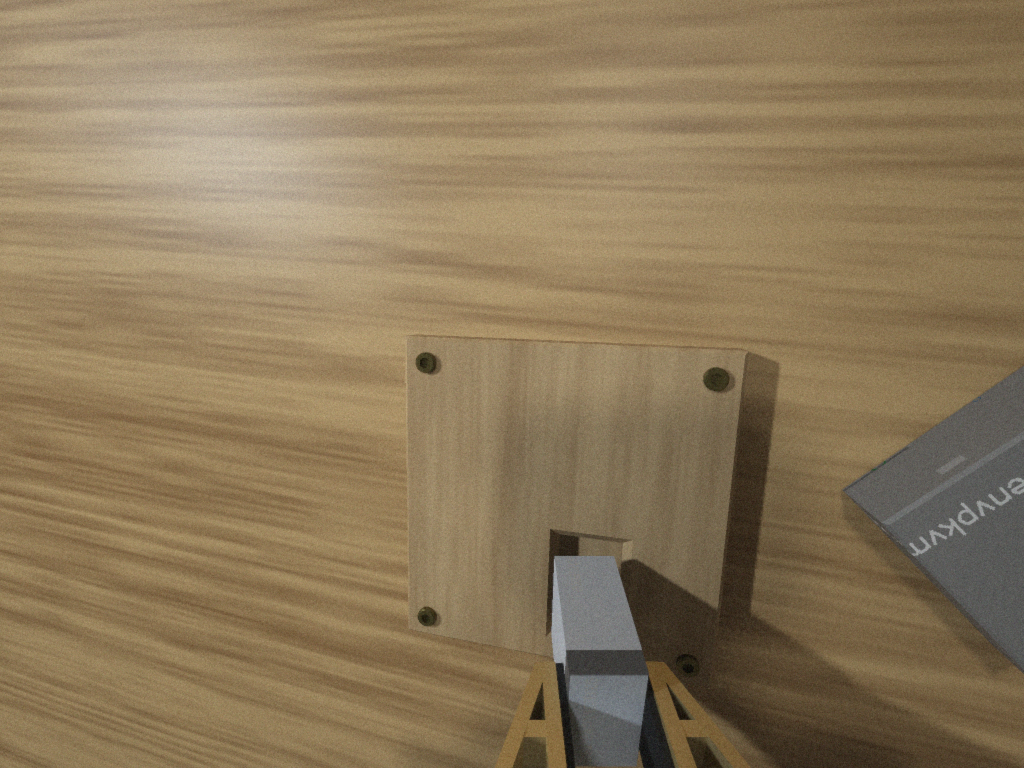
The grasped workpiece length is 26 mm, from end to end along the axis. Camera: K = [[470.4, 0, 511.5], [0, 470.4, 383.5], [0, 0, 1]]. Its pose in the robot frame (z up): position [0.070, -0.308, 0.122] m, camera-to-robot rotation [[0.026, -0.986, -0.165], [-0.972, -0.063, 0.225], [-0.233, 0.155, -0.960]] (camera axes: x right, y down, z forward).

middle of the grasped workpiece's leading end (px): (581, 596)
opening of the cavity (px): (587, 590)
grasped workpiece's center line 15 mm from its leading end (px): (593, 659)
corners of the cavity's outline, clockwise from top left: (558, 538), (623, 547), (616, 642), (554, 631)
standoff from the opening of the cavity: 3.4 mm
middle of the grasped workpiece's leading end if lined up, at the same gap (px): (586, 599)
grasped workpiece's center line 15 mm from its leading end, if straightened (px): (573, 644)
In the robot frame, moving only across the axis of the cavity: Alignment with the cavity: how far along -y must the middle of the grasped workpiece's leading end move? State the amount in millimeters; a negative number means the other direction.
1.0
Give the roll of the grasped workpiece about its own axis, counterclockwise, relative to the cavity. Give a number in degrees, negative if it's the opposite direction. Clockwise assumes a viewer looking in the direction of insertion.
0
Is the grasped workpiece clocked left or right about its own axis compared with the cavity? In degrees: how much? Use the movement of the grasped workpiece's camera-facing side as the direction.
0°
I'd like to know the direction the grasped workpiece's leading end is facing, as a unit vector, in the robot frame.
[0.18, 0.23, -0.96]
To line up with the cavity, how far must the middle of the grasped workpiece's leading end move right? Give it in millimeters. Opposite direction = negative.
1.1
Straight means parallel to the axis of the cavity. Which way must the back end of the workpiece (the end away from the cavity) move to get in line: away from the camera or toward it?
Toward it
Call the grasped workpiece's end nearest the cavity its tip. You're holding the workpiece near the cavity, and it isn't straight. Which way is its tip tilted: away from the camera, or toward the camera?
toward
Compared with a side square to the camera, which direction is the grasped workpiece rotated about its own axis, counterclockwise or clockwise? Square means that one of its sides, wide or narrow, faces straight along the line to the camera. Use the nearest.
clockwise
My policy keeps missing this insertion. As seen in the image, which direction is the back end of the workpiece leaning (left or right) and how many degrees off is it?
Right, 14 degrees
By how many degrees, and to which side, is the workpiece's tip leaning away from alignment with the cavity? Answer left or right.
14 degrees, left
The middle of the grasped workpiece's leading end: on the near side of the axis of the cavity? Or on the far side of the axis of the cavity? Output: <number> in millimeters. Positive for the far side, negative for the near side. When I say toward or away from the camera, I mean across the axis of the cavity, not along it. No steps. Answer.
-0.6
